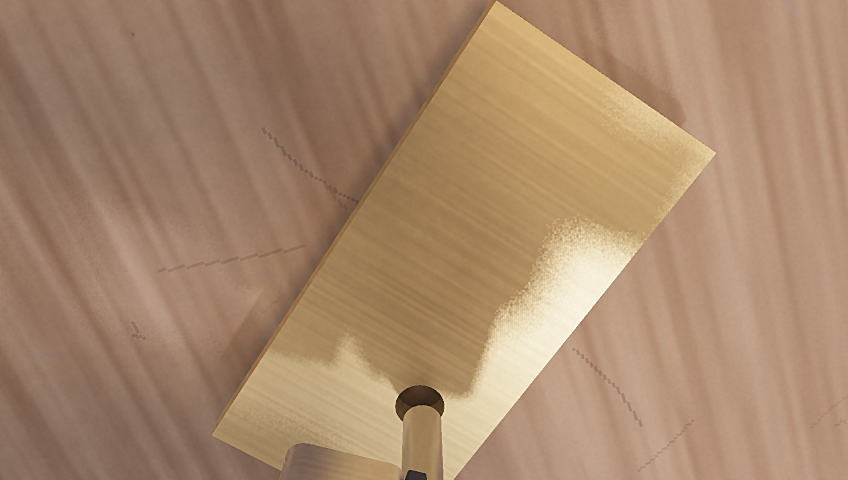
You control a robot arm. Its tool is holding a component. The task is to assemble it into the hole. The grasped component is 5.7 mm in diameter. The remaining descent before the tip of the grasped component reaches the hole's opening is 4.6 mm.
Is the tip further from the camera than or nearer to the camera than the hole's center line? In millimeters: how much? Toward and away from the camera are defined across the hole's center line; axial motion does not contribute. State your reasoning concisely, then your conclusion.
Tip at [422, 418], hole at [419, 406]
Gap along the axis ≈ 4.6 mm
Pushed straight in, it lands at [422, 401]
Its miss has a component of 4.9 px nearer to the camera
Scale that way ≈ 5.48 px/mm
Offset = 4.9 / 5.48 = 0.9 mm
Answer: nearer, 0.9 mm
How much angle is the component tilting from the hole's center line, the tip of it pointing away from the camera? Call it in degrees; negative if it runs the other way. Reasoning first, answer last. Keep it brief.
If it were straight, the component would be seen about 34° from end-on
It's seen about 34° from end-on
Its rear end leans 34 - 34 = 0°
Answer: 0
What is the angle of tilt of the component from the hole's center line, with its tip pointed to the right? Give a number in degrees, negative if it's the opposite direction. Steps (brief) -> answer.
Tip at [422, 418]
10 mm back along its center line: [422, 459]
If it were straight, that would be at [422, 459]
The difference has a component of 0.0 px to the left
At about 7.19 px/mm, that's 0.0 / 7.19 = 0.0 mm
Its rear end leans asin(0.0 / 10) = 0° that way
Answer: 0
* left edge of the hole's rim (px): [395, 406]
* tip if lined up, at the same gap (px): [419, 423]
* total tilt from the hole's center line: 0°
